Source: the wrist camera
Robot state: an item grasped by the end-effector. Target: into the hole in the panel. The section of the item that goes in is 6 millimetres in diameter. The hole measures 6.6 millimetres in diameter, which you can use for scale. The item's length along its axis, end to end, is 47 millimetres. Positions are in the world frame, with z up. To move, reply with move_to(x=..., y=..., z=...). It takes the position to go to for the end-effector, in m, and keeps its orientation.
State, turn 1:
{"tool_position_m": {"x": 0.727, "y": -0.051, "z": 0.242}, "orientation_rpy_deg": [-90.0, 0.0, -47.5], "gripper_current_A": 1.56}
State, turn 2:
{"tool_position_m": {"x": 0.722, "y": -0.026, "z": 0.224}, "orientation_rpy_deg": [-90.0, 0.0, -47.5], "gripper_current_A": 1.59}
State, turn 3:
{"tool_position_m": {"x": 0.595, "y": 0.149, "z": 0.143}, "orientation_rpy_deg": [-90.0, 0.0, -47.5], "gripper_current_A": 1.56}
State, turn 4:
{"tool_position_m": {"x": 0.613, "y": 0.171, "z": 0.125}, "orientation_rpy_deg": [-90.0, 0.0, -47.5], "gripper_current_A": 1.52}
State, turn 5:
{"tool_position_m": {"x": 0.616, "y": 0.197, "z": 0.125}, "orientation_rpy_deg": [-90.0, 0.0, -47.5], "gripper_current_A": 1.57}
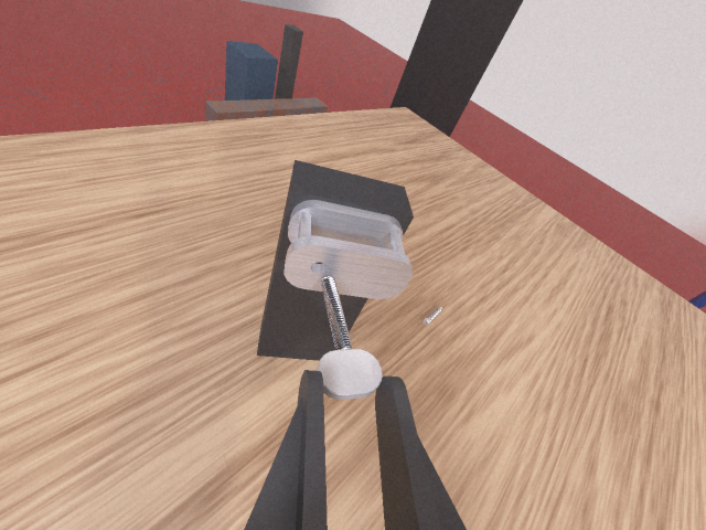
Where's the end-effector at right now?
{"x": 0.616, "y": 0.197, "z": 0.125}
